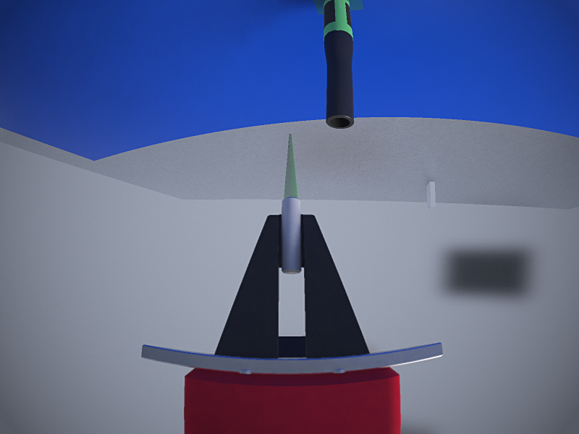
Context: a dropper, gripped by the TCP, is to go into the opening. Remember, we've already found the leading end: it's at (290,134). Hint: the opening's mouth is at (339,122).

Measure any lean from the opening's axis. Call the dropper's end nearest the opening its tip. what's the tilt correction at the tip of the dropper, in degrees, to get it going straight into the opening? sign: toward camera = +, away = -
+12.7°

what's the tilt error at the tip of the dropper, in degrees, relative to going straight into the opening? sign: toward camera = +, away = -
-12.7°

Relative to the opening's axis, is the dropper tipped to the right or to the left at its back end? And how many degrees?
5.5° right
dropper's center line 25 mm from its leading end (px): (290,171)
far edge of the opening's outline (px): (338,127)
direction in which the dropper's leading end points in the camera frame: [-0.01, -0.94, 0.35]
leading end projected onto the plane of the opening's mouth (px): (291,118)
